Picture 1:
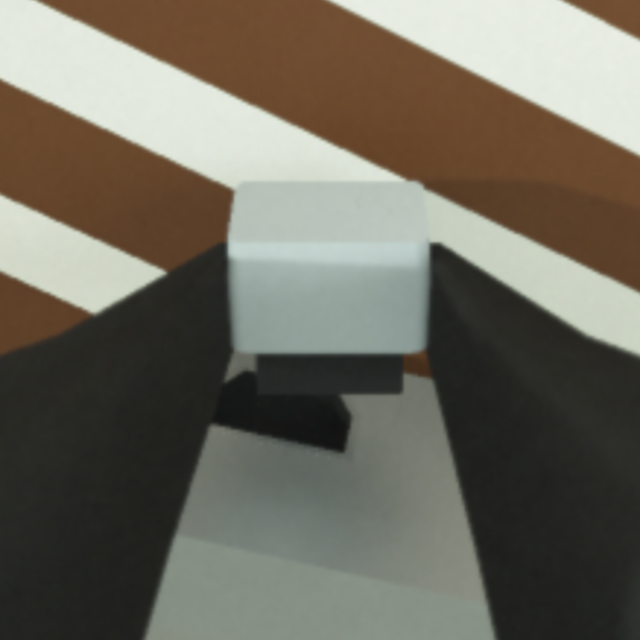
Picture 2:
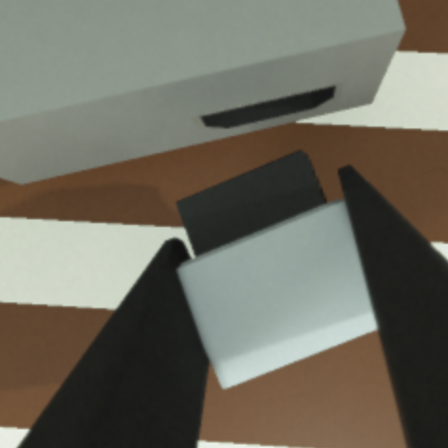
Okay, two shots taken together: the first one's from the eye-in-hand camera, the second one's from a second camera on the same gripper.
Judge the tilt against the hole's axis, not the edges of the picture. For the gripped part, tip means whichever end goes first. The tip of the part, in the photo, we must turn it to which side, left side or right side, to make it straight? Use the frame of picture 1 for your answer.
left
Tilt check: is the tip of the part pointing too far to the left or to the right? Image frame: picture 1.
right
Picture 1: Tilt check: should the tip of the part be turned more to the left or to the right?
left
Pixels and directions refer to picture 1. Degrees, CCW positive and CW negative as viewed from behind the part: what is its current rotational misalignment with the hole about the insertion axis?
8.6°
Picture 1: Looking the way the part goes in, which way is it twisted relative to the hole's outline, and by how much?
Counterclockwise, 8.6°
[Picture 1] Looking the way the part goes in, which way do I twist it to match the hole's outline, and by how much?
Clockwise, 8.6°
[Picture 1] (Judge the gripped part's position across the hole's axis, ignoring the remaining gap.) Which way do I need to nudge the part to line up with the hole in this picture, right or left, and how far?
Left, 5.6 mm
